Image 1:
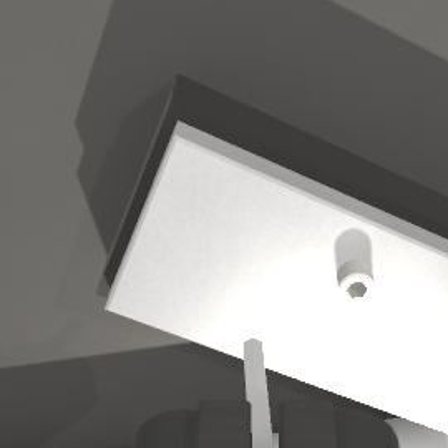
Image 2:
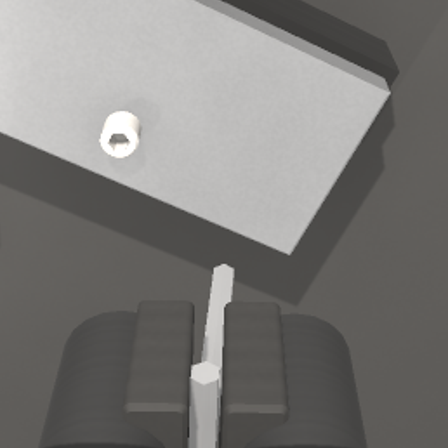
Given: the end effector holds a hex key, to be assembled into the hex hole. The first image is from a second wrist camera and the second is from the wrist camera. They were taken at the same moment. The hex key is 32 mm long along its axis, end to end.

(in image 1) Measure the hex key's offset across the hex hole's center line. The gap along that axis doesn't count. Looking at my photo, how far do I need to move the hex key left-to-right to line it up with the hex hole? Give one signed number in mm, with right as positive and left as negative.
+17.0 mm
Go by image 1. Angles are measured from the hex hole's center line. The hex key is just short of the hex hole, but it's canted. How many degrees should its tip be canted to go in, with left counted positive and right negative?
-4°
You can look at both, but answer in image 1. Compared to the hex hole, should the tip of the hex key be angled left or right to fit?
Right.
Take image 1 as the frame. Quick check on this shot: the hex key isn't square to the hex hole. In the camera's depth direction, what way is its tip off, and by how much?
Toward the camera, 2°
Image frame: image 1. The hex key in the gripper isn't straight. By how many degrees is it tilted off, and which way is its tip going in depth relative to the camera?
2°, tip toward the camera
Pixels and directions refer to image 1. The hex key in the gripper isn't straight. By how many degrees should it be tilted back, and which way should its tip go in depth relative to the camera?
2°, tip away from the camera
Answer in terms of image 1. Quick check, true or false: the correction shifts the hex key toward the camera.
False
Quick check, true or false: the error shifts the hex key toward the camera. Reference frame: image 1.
True
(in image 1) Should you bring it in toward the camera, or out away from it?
Out away from it
